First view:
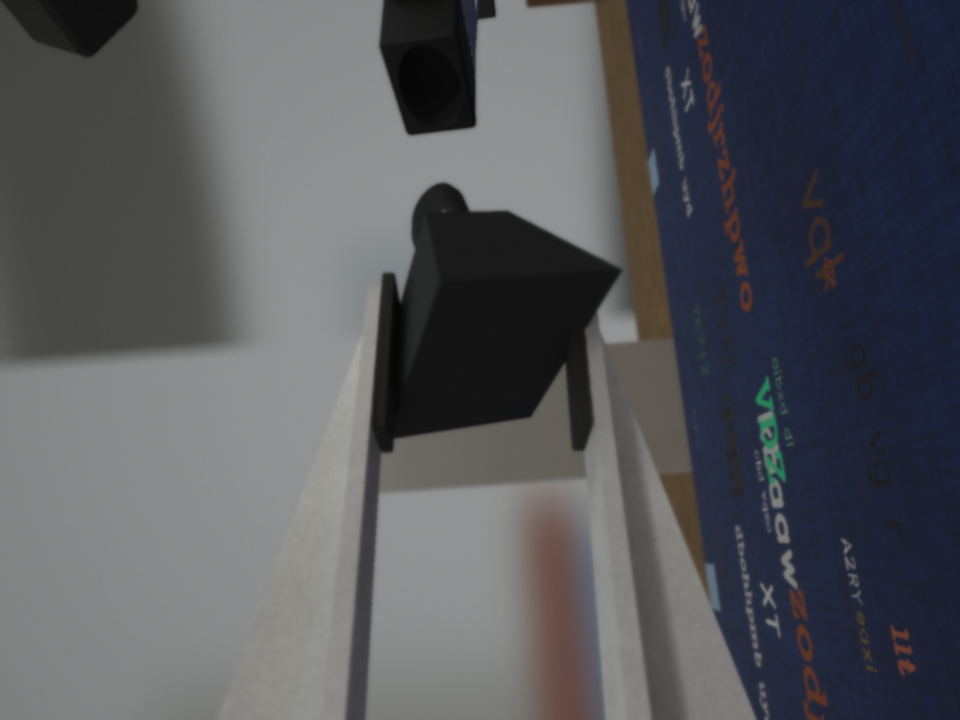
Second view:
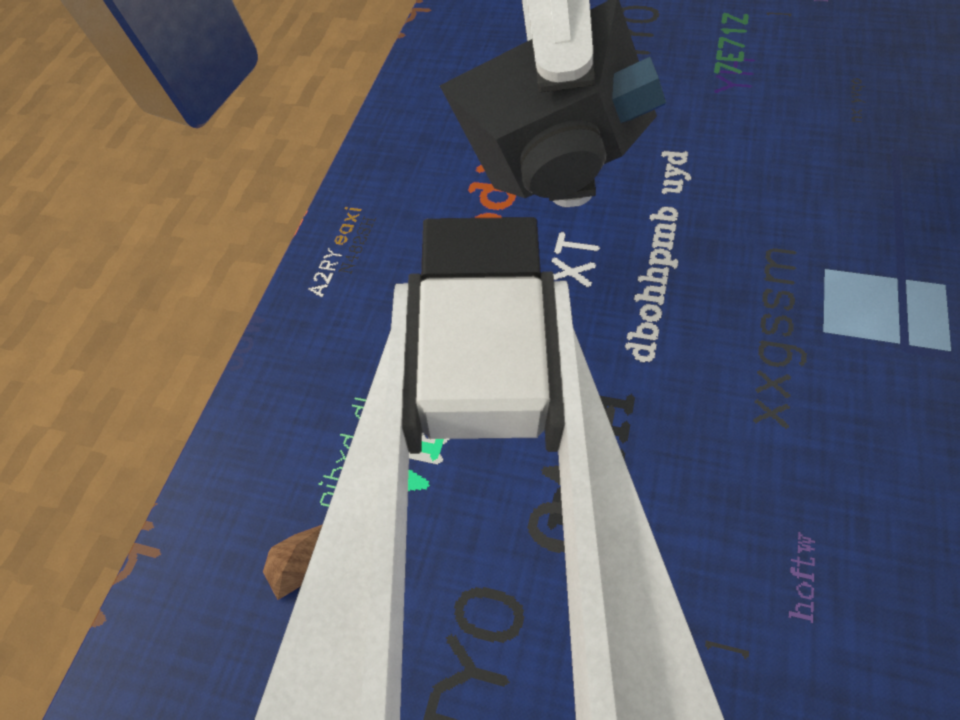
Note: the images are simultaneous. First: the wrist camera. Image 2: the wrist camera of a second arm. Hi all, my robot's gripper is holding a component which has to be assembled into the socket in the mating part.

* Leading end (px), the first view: [434, 212]
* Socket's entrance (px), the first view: [430, 89]
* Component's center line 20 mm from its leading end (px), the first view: [467, 295]
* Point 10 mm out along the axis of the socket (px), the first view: [428, 131]
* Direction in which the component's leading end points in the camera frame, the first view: [-0.31, -0.81, 0.50]
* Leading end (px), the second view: [565, 175]
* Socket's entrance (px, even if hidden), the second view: [480, 240]
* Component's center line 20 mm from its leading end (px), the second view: [555, 128]
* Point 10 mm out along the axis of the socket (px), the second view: [479, 198]
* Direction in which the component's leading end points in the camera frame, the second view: [0.01, 0.68, -0.73]
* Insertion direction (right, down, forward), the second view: [0.01, 0.87, -0.49]
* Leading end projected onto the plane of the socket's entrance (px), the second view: [570, 230]
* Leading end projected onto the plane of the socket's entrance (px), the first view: [436, 159]
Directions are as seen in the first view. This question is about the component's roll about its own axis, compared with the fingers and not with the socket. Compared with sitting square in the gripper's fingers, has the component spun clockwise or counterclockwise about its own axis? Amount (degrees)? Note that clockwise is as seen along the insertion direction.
17 degrees clockwise
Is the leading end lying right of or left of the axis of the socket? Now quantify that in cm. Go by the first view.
0.14 cm right
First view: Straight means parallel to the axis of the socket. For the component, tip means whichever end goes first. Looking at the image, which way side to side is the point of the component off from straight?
Left
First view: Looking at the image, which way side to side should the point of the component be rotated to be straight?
Right
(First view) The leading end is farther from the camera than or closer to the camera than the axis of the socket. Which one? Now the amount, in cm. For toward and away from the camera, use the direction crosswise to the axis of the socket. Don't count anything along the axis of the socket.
1.62 cm farther
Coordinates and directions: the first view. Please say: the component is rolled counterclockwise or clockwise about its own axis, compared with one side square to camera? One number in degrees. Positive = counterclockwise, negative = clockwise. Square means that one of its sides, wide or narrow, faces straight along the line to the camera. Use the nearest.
-28
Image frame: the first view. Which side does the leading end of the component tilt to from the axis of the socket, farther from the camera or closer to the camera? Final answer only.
Farther
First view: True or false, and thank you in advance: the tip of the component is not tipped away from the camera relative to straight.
False
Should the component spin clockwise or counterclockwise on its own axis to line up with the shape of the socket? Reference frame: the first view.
Counterclockwise
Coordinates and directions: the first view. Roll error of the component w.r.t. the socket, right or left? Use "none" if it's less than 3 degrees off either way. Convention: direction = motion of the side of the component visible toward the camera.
Right
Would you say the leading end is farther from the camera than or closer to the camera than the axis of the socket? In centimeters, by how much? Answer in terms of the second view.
0.10 cm closer
